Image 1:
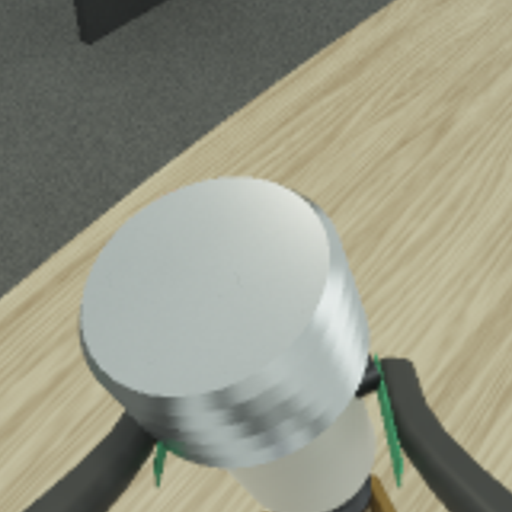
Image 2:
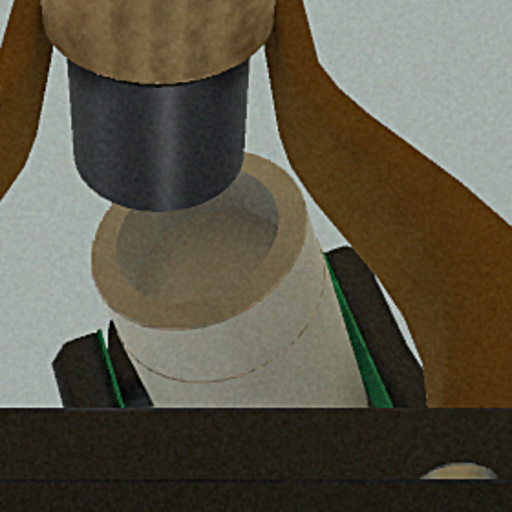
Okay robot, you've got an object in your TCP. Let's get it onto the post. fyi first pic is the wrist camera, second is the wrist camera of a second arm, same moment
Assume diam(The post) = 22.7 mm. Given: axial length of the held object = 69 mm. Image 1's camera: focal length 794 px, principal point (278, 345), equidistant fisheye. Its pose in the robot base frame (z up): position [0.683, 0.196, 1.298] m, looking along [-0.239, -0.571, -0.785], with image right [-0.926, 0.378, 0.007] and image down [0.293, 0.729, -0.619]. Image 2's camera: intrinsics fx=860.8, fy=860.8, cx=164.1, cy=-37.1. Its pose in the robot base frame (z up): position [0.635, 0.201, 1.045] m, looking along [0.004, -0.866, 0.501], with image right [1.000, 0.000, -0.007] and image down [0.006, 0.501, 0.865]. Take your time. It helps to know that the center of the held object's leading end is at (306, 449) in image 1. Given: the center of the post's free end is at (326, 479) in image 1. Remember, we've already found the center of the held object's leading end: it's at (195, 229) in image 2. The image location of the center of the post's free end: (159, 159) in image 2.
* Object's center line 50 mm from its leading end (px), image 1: (237, 338)
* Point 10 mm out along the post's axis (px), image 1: (328, 459)
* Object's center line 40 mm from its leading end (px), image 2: (261, 391)
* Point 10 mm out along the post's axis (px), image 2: (159, 212)
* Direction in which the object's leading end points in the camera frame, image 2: [-0.29, -0.83, -0.48]
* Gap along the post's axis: 15.2 mm
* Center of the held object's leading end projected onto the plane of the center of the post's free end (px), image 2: (197, 150)
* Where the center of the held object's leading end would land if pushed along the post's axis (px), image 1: (304, 481)
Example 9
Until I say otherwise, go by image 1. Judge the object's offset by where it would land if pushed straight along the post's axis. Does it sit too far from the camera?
No.
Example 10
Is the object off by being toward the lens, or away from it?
Toward the lens, 0.9 mm.
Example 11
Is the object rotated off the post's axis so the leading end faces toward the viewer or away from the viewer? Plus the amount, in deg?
Away, 8.2°
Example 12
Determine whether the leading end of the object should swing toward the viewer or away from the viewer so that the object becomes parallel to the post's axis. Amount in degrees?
Toward, 8.2°
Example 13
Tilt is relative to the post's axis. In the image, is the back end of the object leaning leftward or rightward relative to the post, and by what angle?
Leftward, 15.1°
